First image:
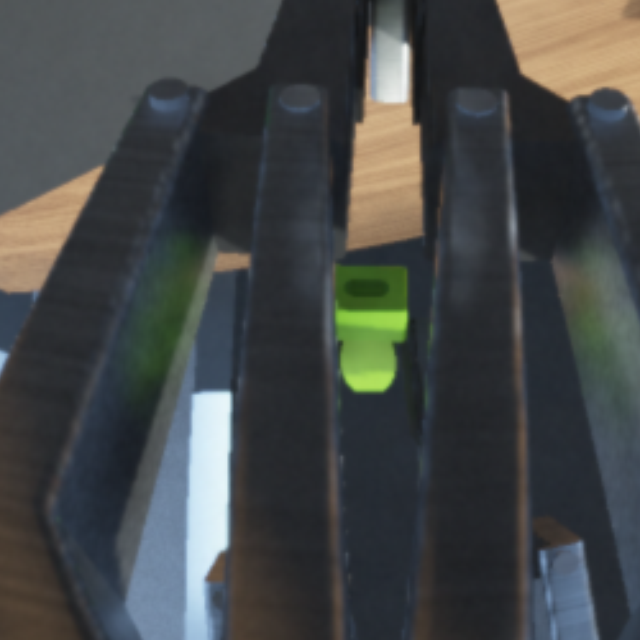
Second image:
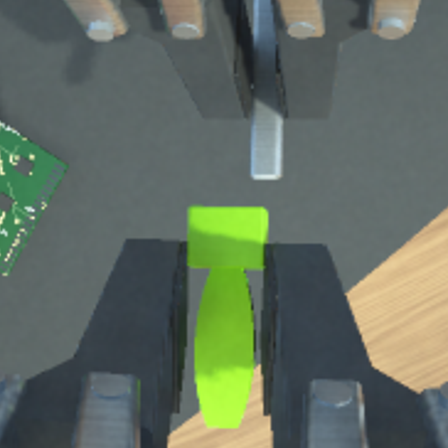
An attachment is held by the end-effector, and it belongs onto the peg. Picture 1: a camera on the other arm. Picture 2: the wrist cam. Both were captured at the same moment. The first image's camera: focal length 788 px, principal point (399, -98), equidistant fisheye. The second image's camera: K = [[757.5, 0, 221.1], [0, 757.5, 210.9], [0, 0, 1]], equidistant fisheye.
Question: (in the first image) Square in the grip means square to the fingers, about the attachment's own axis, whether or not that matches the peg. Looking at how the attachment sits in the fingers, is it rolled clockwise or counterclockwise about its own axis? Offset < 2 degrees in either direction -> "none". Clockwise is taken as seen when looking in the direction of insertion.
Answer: counterclockwise

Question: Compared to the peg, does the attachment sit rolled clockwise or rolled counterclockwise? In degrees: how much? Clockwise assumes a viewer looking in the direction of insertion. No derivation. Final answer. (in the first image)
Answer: 4 degrees clockwise

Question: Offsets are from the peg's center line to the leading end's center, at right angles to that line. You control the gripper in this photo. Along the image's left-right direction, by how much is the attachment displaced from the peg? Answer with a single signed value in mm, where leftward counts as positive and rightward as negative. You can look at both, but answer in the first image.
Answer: +4.1 mm

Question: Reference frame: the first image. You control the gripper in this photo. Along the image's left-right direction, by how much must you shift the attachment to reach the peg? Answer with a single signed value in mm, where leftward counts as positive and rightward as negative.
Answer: -4.1 mm

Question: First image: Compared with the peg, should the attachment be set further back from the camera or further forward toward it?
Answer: Further back

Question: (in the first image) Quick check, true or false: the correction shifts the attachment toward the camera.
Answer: False
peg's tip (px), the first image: (389, 98)
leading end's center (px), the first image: (366, 287)
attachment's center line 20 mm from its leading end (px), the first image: (368, 344)
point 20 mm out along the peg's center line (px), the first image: (388, 169)
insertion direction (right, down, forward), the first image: [0.02, -0.88, -0.48]
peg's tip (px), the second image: (265, 179)
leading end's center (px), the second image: (229, 209)
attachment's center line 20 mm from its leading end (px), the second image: (226, 323)
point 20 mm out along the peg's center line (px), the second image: (263, 268)
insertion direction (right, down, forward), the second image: [0.03, -0.99, 0.13]
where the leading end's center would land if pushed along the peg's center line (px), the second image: (231, 144)
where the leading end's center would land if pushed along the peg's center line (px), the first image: (365, 247)

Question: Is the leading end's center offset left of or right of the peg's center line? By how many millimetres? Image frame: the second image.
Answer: 6.9 mm left

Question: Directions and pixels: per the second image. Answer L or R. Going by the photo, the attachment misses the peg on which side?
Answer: L
